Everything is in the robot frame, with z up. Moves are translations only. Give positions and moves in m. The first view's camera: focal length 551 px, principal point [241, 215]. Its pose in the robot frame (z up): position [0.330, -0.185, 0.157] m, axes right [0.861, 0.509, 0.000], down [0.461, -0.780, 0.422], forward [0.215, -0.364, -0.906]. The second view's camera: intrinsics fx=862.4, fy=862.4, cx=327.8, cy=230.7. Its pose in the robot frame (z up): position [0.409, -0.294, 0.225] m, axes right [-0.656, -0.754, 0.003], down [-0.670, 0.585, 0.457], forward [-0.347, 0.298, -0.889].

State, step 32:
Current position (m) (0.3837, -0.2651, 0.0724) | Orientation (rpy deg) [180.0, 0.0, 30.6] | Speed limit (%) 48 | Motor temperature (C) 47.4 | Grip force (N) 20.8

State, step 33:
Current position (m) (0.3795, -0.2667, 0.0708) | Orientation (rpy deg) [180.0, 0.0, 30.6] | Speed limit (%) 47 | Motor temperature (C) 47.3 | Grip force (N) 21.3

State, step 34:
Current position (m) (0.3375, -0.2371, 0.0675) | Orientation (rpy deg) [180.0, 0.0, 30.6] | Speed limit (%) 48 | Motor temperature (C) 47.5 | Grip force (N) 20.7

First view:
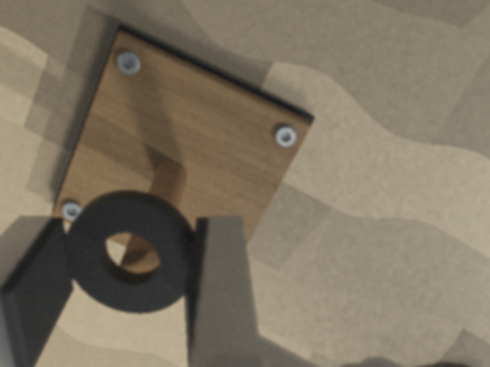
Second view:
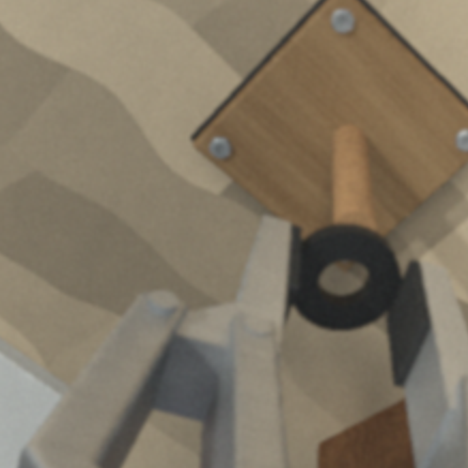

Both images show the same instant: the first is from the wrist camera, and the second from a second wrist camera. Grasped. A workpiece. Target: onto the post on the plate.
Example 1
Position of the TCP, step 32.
(0.3837, -0.2651, 0.0724)
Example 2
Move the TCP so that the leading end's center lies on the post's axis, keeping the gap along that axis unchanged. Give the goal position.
(0.3413, -0.2439, 0.0675)
